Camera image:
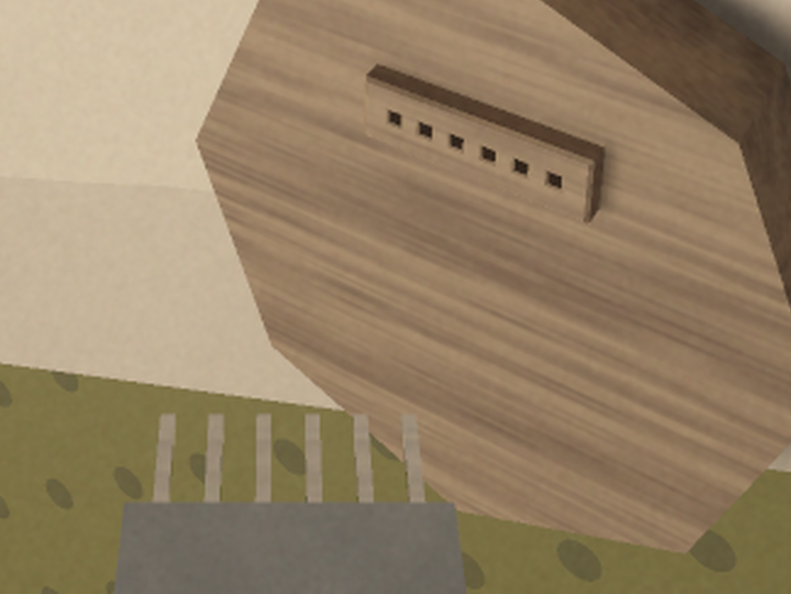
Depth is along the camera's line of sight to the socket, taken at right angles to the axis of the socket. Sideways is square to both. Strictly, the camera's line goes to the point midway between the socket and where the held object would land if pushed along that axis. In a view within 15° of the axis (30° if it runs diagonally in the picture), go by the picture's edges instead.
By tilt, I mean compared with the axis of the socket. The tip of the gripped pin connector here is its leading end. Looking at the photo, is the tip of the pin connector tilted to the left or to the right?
To the left.

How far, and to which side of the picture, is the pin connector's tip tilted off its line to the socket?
29° to the left

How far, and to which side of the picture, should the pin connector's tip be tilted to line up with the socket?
29° to the right

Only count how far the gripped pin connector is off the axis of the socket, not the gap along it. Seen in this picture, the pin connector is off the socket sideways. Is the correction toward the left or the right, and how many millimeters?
Toward the left, 2 mm

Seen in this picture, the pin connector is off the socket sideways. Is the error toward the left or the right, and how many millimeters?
Toward the right, 2 mm

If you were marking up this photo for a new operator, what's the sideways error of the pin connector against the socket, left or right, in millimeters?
Right, 2 mm

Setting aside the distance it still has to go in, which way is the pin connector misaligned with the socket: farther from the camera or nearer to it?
Nearer

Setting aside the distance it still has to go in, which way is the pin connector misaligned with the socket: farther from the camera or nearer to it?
Nearer

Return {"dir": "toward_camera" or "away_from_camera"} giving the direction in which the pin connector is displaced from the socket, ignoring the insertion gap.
{"dir": "toward_camera"}

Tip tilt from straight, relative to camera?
18° away from the camera.

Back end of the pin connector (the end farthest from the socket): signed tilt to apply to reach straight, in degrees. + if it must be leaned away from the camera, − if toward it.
18°

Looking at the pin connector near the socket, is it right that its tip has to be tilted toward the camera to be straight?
Yes
